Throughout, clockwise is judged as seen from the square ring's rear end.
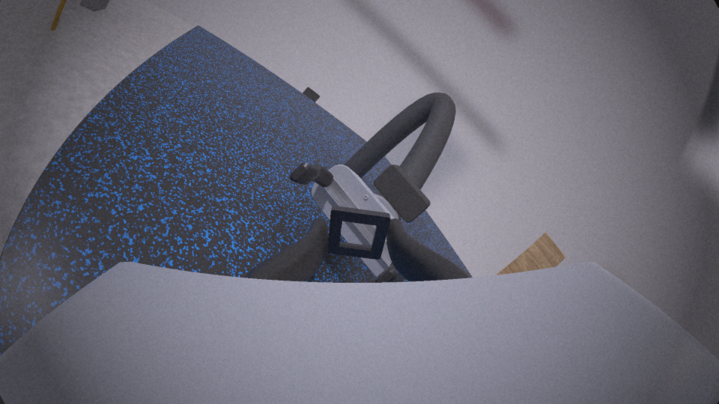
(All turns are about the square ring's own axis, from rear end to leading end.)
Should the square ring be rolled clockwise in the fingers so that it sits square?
no
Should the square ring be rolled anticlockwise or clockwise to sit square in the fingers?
anticlockwise
